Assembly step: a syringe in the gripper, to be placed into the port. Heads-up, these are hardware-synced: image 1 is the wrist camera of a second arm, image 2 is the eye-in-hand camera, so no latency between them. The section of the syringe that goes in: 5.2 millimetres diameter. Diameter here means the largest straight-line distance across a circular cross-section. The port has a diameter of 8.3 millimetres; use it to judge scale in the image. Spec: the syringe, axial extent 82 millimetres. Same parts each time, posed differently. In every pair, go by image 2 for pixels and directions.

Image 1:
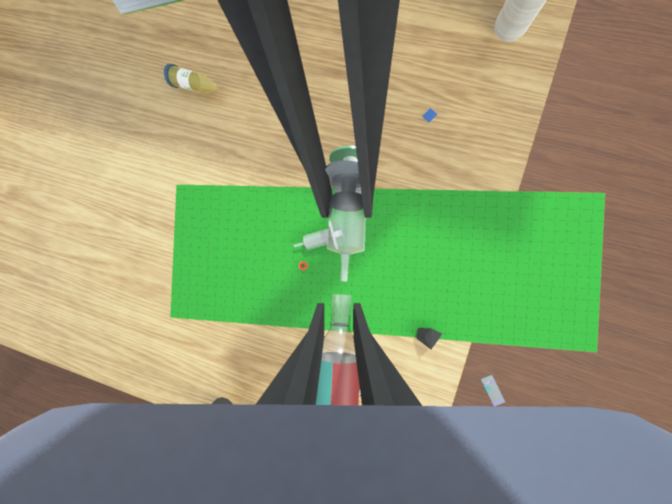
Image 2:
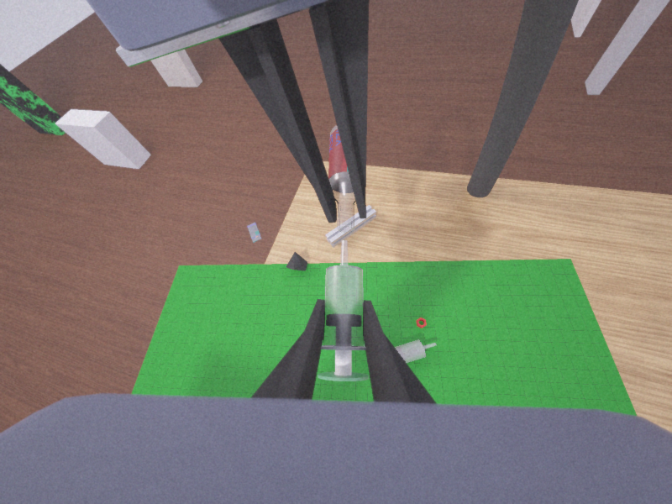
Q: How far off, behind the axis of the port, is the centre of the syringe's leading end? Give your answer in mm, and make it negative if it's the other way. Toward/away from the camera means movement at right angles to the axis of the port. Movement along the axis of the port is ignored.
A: 1

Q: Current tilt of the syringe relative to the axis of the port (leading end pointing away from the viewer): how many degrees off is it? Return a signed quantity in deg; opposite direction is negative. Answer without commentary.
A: 0

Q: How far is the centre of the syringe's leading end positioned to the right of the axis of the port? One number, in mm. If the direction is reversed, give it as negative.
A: -1

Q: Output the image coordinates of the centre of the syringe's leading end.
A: (344, 241)

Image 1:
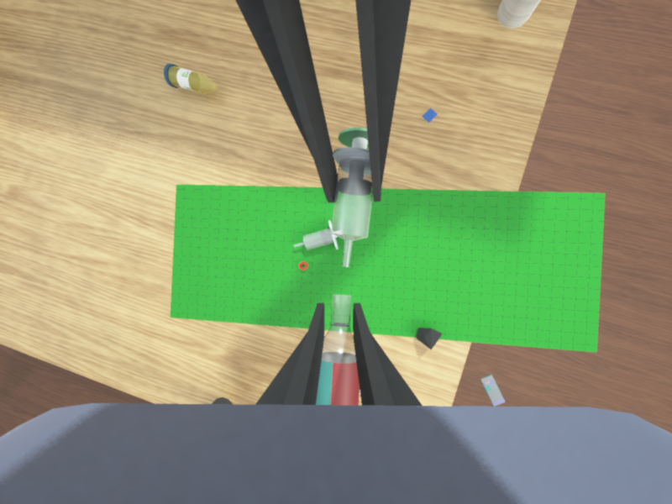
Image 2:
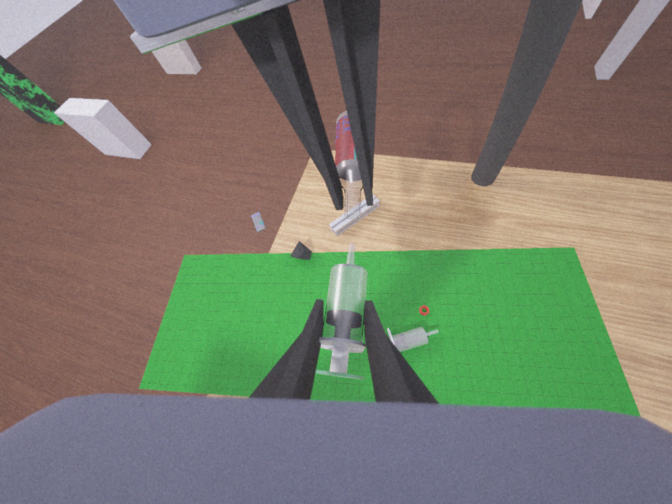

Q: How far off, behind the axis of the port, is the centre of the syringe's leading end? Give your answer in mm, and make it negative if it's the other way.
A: 6

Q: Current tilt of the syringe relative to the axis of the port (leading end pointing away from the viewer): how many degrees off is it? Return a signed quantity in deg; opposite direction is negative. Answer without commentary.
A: 9

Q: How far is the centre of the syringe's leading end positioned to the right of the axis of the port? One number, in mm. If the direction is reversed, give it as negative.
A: 0

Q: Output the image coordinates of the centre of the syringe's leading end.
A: (352, 244)

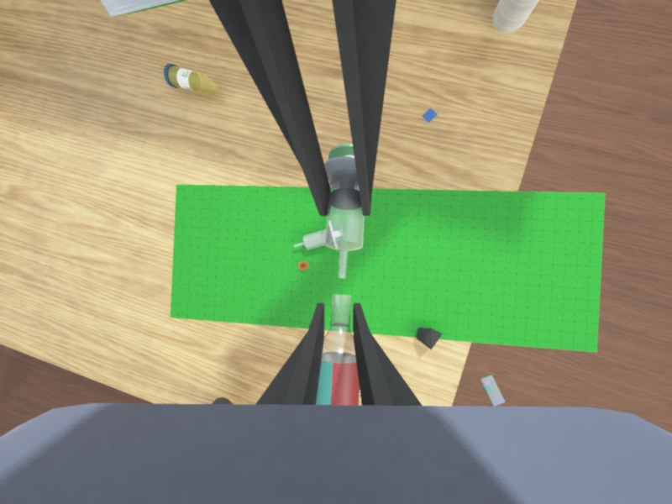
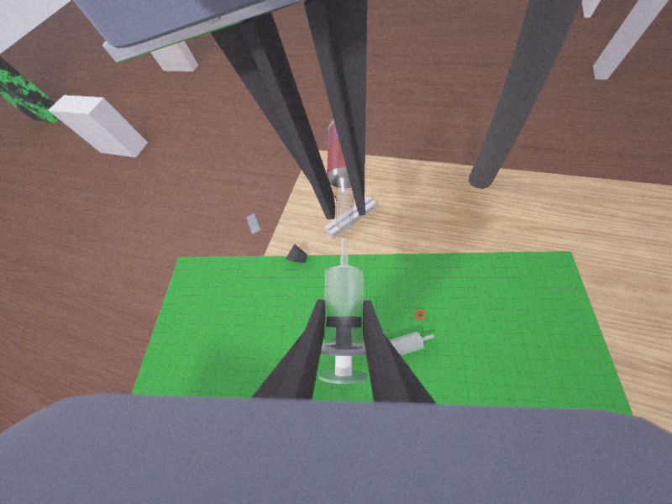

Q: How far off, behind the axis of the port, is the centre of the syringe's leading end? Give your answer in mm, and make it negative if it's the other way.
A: -2

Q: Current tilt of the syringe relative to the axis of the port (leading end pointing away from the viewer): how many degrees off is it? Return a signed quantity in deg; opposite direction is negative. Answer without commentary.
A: -4

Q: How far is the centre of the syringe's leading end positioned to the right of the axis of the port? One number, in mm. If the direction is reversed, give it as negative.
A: 0

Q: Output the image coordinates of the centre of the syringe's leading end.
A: (344, 239)

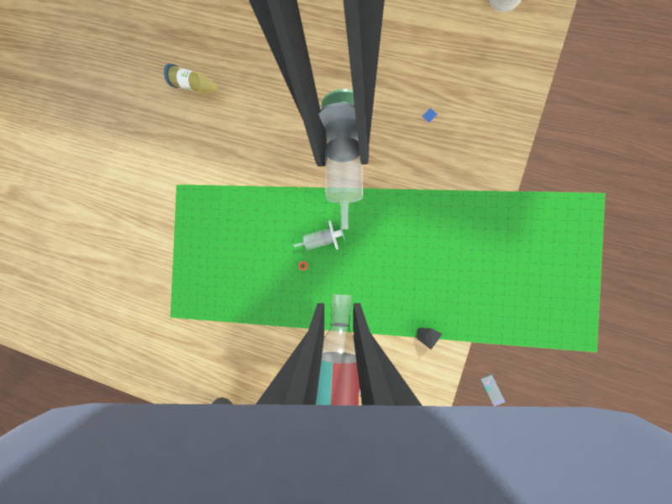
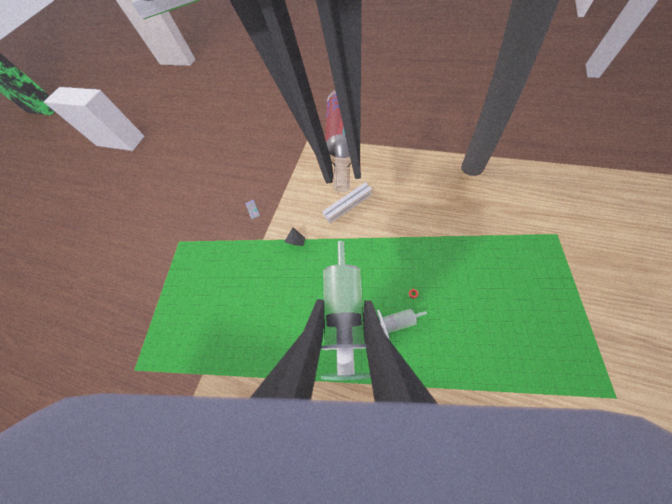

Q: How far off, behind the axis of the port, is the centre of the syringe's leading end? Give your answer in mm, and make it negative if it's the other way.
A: -1

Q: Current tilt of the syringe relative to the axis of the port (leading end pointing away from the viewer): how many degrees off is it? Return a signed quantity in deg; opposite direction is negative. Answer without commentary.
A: 5

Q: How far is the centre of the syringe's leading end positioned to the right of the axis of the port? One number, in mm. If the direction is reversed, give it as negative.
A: 0

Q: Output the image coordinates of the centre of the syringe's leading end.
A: (340, 242)

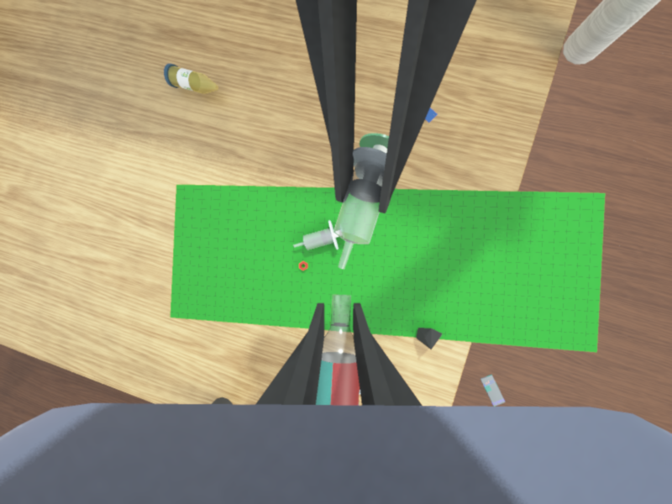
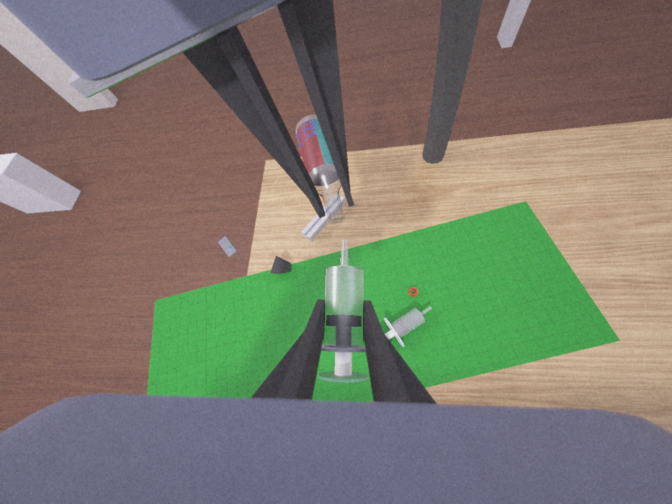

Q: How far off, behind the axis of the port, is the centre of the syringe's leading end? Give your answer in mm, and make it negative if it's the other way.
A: -1

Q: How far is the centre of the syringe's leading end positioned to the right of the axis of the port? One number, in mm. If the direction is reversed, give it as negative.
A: 1

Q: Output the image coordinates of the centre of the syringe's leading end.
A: (344, 240)
